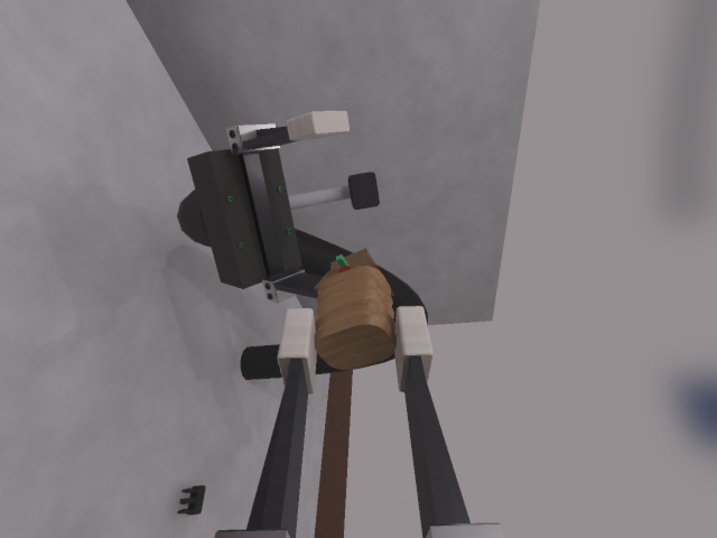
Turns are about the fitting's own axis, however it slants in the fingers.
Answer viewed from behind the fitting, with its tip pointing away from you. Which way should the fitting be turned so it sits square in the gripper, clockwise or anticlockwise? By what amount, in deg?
26° clockwise
